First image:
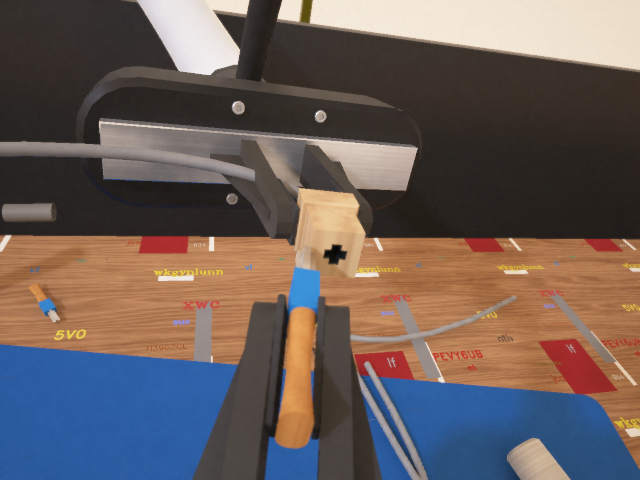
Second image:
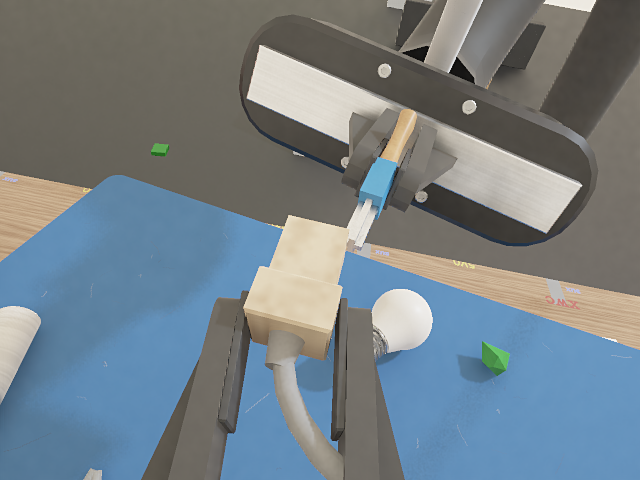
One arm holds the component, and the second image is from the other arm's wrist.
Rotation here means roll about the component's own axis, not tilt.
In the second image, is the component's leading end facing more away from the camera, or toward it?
Toward

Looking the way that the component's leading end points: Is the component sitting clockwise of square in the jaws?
Yes

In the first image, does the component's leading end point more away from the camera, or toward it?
Away
